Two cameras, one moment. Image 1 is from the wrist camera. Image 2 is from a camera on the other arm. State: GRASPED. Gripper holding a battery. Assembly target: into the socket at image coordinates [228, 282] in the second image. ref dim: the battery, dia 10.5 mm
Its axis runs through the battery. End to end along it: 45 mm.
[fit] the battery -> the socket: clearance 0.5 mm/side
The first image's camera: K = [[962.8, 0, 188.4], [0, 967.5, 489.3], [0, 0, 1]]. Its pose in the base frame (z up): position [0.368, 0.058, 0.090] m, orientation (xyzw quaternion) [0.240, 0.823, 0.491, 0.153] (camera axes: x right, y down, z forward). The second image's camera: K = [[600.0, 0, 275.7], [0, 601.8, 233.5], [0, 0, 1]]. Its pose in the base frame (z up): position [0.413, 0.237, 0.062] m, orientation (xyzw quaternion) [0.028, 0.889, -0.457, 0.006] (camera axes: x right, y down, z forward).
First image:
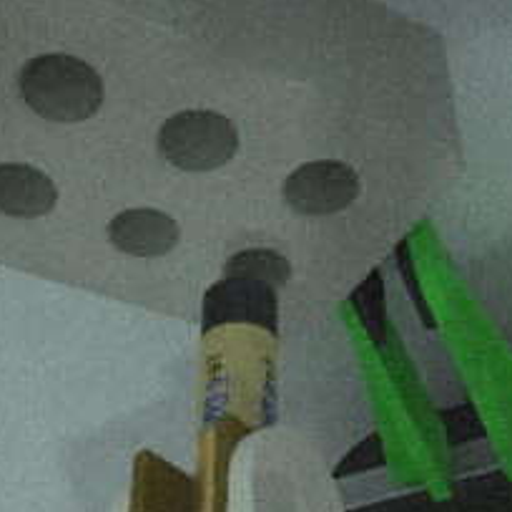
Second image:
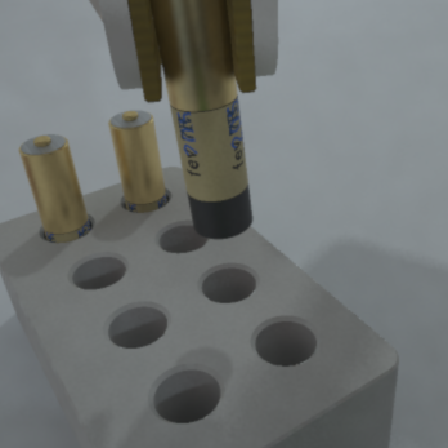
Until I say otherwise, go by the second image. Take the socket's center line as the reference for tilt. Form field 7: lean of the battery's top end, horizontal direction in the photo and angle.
Left, 2.4°
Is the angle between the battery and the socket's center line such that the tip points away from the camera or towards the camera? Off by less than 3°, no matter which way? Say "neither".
neither
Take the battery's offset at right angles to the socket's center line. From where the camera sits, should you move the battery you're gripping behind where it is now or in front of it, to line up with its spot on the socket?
Behind
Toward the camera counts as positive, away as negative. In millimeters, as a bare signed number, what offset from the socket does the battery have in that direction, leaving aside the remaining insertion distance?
9.6
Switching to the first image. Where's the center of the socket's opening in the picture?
x=199, y=146
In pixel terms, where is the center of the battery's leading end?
x=240, y=298
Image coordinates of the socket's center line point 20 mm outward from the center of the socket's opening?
x=197, y=253
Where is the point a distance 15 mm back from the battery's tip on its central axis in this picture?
x=237, y=389
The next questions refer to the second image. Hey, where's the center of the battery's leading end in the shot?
x=223, y=223
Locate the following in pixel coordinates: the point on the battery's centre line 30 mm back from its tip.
x=196, y=55
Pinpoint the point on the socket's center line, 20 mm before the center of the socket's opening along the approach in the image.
x=220, y=201
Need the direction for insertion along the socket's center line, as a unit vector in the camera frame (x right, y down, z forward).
[0.04, 0.81, 0.58]
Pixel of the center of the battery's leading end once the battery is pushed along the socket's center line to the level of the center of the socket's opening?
x=233, y=313
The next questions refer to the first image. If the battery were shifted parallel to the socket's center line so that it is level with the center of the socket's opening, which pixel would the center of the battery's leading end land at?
x=239, y=185
